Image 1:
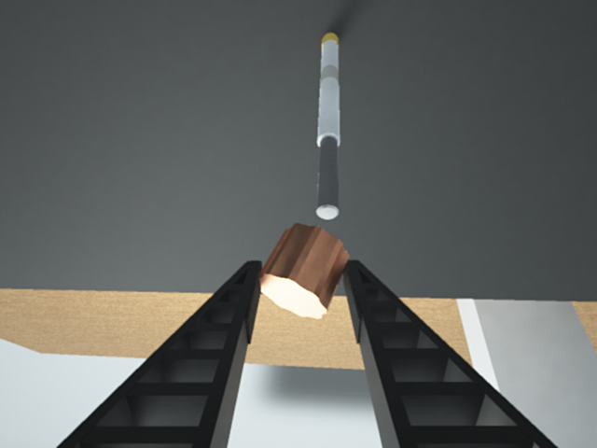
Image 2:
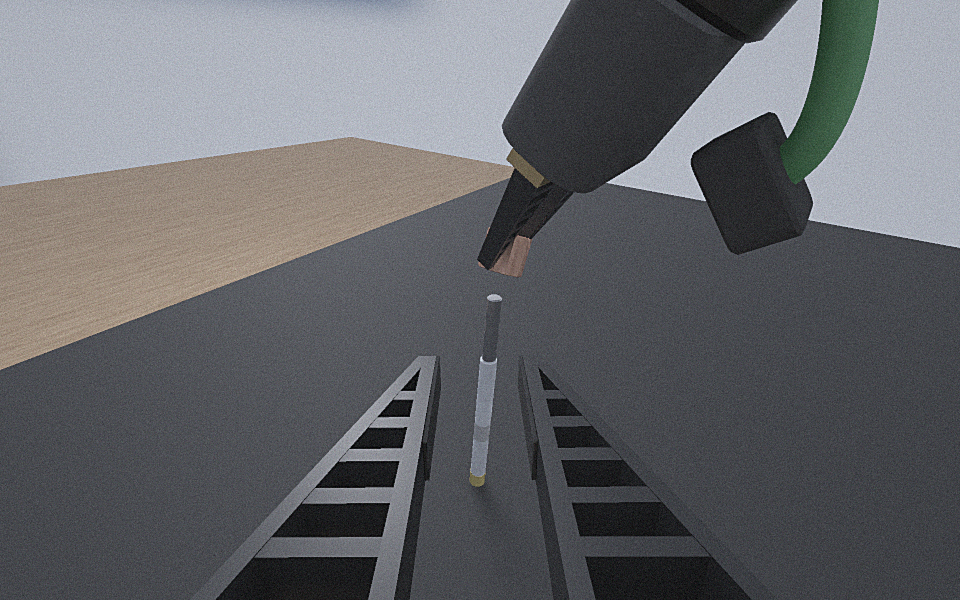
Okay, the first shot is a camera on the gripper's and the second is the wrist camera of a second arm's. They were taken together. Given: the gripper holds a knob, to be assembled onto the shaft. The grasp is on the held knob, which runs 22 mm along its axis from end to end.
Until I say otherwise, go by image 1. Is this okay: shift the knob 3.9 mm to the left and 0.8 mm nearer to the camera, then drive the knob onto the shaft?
No. That move goes the wrong way. Tilt the knob's tail end 21° to the right, pivoting on its leading end. Move the knob 3.9 mm to the right and 0.8 mm nearer to the camera. Then push it straight on.
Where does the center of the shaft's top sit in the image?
(327, 213)
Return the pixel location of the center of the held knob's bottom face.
(316, 246)
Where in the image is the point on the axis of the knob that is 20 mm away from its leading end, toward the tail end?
(292, 293)
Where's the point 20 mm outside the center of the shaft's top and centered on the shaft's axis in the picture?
(327, 258)
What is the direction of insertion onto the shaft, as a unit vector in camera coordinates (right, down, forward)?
[0.07, -0.80, 0.60]
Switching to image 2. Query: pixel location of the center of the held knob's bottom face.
(499, 271)
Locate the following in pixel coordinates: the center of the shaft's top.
(494, 297)
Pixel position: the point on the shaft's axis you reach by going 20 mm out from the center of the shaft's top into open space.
(497, 264)
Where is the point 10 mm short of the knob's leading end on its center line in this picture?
(504, 253)
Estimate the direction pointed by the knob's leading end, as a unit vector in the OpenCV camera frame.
[-0.27, 0.95, 0.18]
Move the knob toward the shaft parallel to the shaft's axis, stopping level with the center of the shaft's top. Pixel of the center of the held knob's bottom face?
(497, 294)
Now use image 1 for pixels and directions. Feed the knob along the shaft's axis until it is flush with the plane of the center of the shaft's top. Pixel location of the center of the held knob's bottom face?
(317, 214)
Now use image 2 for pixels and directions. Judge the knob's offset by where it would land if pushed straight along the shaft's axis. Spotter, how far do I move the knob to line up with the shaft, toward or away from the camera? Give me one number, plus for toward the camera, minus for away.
+3.8 mm
